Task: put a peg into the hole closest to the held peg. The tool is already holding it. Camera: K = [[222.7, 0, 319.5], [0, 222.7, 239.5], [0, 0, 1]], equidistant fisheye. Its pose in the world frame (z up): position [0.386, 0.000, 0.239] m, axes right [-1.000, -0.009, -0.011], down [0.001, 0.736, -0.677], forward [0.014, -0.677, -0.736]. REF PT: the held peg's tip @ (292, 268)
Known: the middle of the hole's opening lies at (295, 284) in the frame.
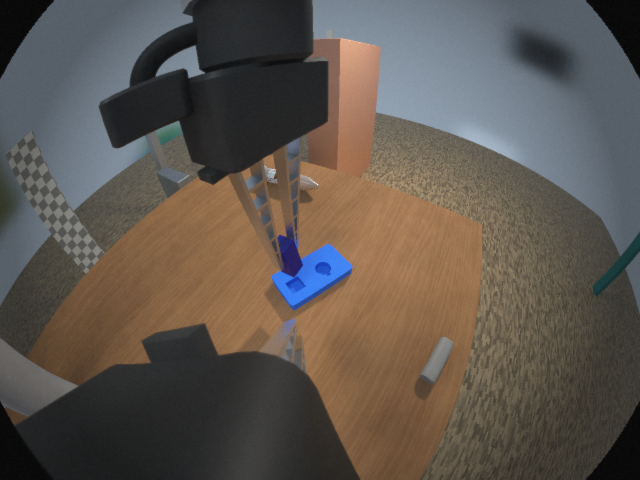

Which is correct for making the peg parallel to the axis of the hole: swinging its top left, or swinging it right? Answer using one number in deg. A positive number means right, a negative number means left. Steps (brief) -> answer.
Bottom at (292, 268)
30 mm back along its center line: (284, 250)
If it were straight, that would be at (288, 250)
The difference has a component of 4.5 px left
At about 1.04 px/mm, that's 4.5 / 1.04 = 4.3 mm
Its top leans asin(4.3 / 30) = 8° that way, so its bottom points right
Answer: 8

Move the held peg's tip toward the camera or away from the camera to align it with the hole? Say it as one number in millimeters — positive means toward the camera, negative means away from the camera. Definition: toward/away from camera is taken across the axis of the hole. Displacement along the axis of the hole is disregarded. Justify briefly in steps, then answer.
Bottom at (292, 268), hole at (295, 284)
Gap along the axis ≈ 33.4 mm
Pushed straight in, it lands at (295, 284)
Its miss has a component of 0.0 px away from the camera
Scale that way ≈ 0.71 px/mm
Offset = 0.0 / 0.71 = 0.0 mm
Answer: 0.0

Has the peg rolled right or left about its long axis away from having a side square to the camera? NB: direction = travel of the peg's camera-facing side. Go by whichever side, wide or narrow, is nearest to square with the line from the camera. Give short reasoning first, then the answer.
Across its bottom, its midline runs from (287, 274) to (296, 262)
Square to the camera, that would run from (284, 271) to (299, 265)
So it's rolled about 35° right
Answer: right

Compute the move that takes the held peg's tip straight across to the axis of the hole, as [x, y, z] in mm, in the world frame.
[-0.1, 0.0, 0.0]

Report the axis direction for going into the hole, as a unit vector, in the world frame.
[0.00, 0.00, -1.00]

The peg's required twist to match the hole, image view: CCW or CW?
CW

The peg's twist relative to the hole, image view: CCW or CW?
CCW

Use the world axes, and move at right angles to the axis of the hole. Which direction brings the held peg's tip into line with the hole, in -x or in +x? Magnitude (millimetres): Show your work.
Move right ≈ 0.1 mm, along [-0.97, -0.23, 0.00]
Move away from the camera ≈ 0.0 mm, along [0.23, -0.97, 0.00]
x: 0.1 × -0.97 + 0.0 × 0.23 = -0.1 mm
Answer: -x, 0.1 mm
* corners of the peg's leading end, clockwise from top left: (290, 260), (303, 265), (294, 277), (281, 271)
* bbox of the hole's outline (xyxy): [285, 276, 305, 294]
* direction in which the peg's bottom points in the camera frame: [0.16, 0.67, 0.73]
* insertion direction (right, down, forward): [0.01, 0.68, 0.74]
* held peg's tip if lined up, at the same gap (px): (292, 268)
